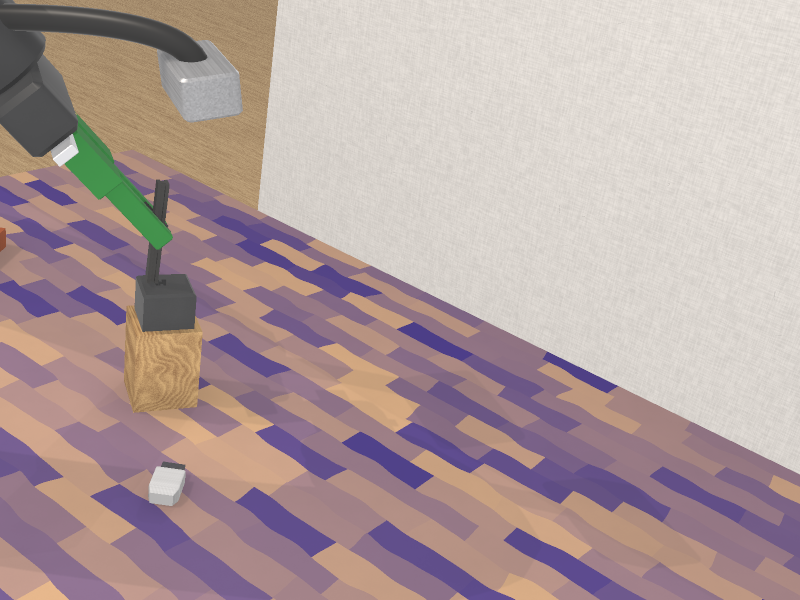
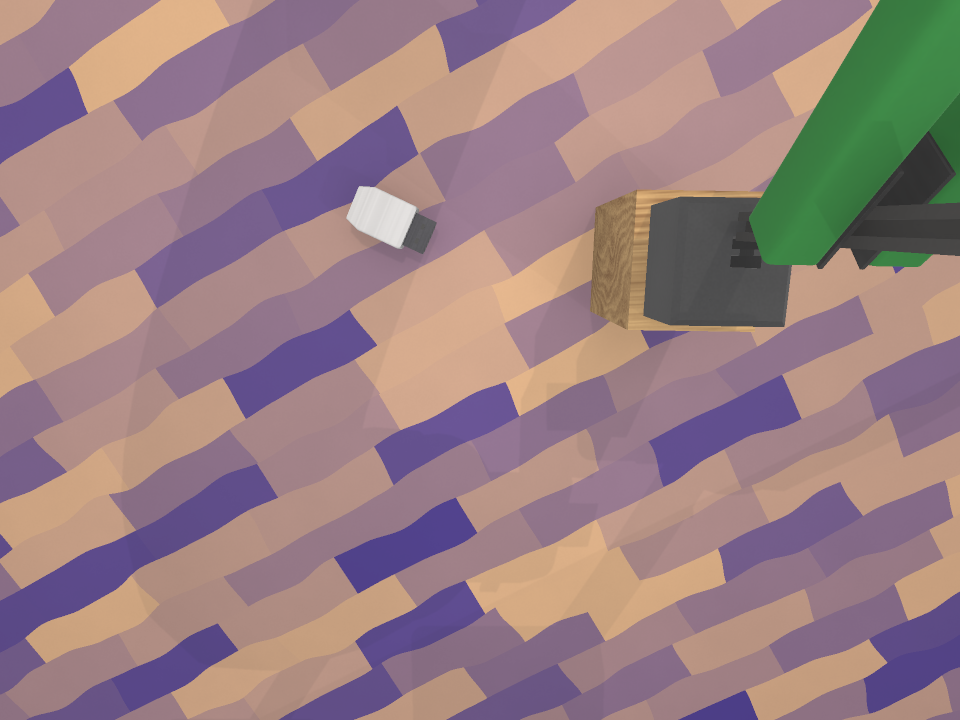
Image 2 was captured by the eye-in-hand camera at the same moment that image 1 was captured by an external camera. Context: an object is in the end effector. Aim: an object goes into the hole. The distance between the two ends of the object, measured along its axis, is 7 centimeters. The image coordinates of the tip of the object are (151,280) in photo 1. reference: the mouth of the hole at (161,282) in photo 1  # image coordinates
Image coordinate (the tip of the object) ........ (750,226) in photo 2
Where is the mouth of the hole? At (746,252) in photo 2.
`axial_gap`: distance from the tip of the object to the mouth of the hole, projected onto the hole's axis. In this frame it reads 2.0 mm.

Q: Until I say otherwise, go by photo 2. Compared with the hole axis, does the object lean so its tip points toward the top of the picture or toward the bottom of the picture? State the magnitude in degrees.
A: 3 degrees up
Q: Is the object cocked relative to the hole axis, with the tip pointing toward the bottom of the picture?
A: No
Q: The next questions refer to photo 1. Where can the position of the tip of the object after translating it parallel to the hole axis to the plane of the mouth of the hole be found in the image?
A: (151,283)
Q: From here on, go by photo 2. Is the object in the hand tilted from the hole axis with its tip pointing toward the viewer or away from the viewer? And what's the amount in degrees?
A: 0 degrees
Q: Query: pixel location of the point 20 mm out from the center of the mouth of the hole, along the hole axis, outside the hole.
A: (789,251)
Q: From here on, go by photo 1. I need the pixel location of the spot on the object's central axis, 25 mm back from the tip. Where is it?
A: (155,246)
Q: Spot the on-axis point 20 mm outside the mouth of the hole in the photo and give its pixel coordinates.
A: (162,255)
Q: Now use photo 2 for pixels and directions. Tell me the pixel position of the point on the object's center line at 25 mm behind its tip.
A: (808,227)
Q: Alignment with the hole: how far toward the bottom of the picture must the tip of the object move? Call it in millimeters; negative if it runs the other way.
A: 6.5
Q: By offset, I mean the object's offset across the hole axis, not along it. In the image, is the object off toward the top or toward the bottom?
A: Top
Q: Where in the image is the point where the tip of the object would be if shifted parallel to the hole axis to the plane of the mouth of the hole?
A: (747,227)
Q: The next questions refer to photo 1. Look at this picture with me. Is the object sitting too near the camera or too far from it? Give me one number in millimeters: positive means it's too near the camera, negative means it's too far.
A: +1.9 mm
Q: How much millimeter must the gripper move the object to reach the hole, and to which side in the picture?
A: 6.2 mm to the right
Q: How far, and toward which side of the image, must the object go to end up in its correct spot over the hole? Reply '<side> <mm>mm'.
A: right 6.2mm
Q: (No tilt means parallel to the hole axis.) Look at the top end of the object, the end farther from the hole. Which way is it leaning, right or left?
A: Right
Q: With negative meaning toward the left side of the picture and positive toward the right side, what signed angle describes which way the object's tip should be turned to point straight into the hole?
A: +3°
